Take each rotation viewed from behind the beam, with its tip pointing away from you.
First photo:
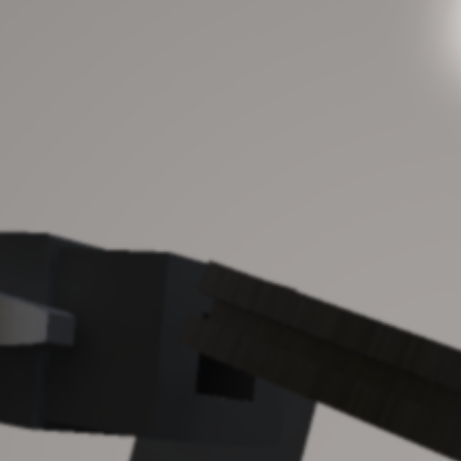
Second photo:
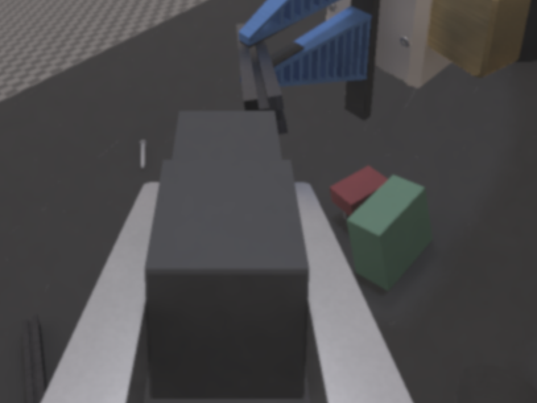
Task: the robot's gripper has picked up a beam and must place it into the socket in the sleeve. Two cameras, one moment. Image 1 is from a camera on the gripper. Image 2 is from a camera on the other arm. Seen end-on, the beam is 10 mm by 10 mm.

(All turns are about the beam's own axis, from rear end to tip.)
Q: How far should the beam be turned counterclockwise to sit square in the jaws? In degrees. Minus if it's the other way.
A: 7

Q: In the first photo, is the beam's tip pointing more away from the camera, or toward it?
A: away
